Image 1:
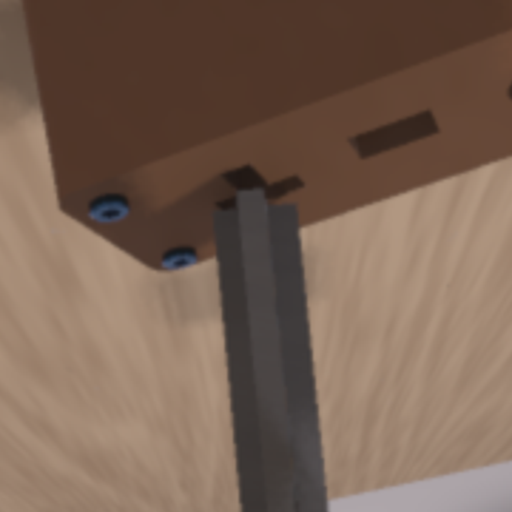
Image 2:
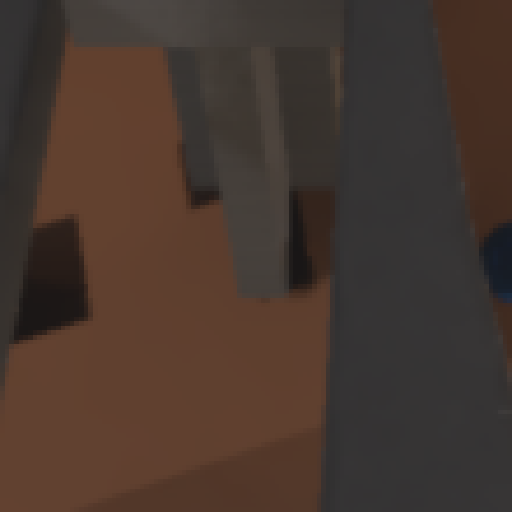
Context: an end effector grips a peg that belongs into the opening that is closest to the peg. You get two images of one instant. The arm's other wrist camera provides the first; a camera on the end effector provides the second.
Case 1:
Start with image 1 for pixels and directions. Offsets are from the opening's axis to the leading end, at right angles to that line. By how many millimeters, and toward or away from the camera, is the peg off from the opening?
1 mm toward the camera.

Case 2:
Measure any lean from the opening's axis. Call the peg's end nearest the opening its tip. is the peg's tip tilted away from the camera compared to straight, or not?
no

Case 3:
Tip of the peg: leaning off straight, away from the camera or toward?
Toward

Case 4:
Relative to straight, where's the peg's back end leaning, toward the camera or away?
It's leaning away from the camera.

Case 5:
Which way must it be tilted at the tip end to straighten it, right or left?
left

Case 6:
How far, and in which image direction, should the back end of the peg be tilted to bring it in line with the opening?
7° to the right

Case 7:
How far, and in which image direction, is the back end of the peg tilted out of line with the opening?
7° to the left
